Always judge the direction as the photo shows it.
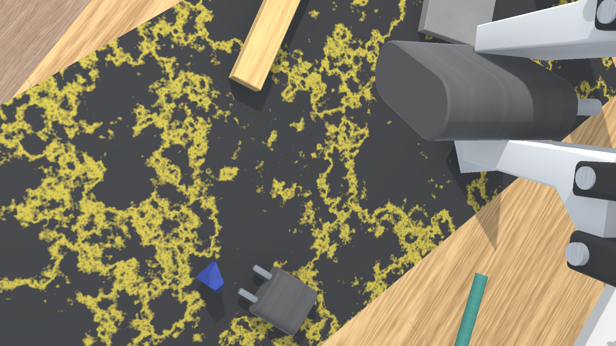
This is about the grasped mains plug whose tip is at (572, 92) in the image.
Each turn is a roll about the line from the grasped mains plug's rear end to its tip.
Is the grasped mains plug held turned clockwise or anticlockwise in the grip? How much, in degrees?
22.4° clockwise
